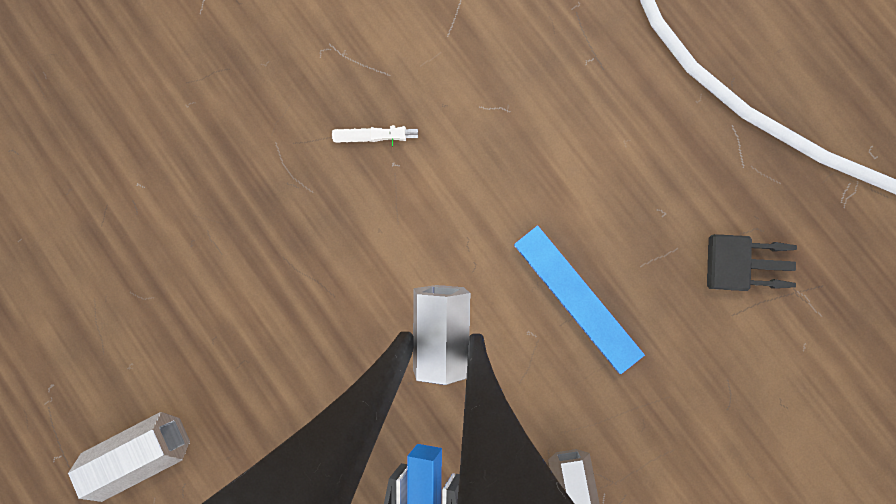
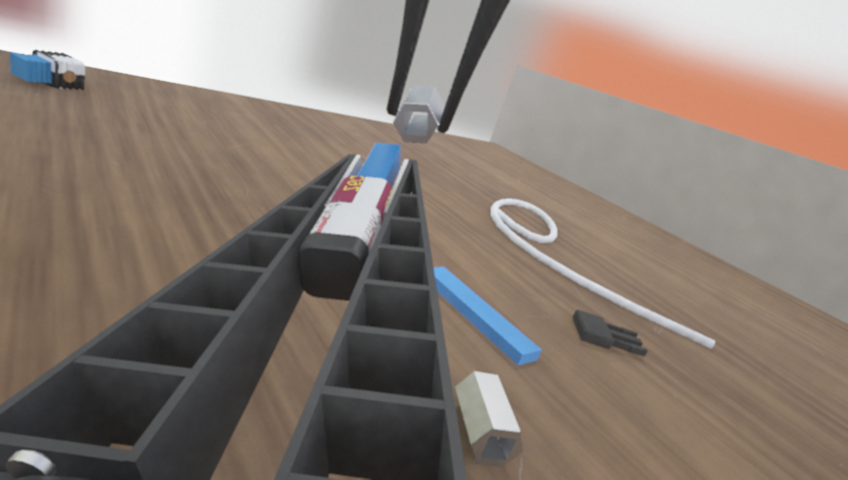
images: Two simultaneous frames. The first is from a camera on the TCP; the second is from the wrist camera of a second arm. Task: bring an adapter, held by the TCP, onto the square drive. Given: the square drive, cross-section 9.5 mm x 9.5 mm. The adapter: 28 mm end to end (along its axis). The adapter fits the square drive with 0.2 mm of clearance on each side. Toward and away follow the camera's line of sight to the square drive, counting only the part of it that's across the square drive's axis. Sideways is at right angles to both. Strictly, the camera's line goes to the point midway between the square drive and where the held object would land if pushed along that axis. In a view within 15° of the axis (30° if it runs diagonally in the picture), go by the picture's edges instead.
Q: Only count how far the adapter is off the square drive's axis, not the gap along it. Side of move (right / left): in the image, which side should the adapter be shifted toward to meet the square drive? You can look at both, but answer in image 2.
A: Left
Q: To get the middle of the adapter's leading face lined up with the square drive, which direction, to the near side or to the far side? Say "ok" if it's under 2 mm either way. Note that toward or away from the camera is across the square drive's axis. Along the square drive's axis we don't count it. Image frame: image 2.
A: Far side
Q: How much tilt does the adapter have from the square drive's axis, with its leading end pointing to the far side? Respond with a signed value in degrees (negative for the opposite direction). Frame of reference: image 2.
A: 0
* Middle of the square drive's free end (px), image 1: (425, 452)
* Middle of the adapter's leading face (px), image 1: (440, 374)
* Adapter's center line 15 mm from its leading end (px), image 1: (440, 330)
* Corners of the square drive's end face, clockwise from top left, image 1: (417, 443), (442, 448), (433, 461), (407, 456)
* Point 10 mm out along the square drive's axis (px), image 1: (425, 424)
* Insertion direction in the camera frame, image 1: [-0.01, 0.99, 0.12]
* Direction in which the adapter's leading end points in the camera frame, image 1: [-0.01, 0.99, 0.12]
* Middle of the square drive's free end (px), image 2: (387, 156)
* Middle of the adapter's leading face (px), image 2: (415, 123)
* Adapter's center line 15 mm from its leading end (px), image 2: (420, 112)
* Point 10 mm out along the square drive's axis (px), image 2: (392, 146)
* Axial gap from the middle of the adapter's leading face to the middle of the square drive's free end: 30 mm
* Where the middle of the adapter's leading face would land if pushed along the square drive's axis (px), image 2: (404, 149)
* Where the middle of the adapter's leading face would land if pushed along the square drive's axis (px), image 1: (439, 459)
